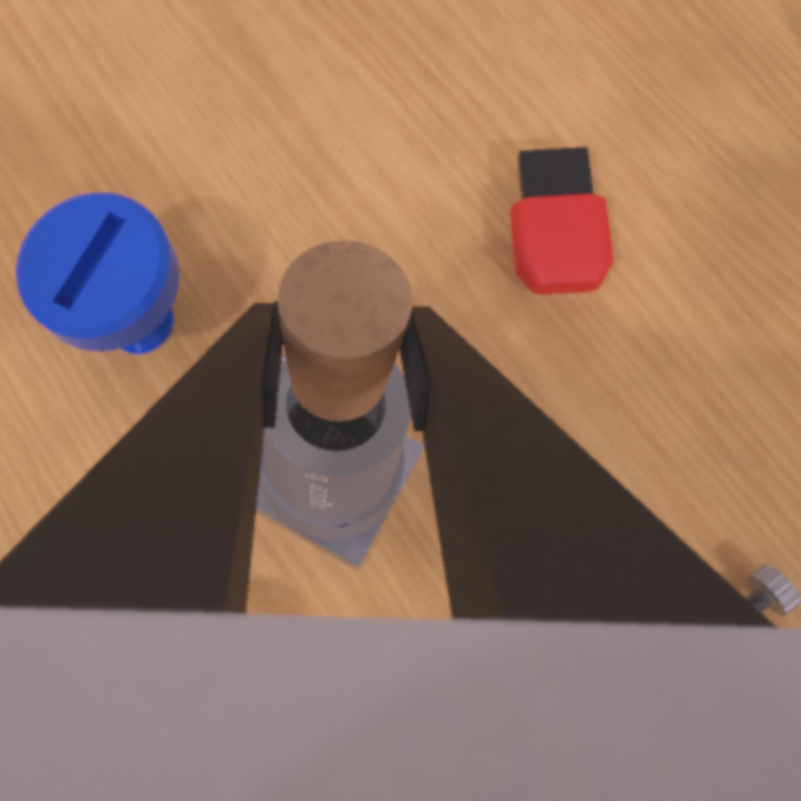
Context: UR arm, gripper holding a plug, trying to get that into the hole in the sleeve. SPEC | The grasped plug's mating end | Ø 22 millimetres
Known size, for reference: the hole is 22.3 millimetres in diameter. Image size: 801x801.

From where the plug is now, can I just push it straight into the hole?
Yes. It's lined up and straight, so guide it straight in.
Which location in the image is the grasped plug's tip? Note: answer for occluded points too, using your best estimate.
(338, 376)
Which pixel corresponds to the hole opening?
(335, 403)
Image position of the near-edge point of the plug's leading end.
(334, 420)
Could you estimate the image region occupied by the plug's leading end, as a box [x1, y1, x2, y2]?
[290, 333, 385, 420]
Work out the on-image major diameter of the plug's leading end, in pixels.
96
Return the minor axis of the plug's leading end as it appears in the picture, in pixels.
87
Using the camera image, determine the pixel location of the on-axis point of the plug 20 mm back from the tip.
(341, 332)
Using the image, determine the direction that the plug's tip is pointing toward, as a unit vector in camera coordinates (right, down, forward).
[0.00, 0.43, 0.90]
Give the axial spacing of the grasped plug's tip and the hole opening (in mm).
15
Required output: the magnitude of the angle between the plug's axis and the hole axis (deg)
0.0
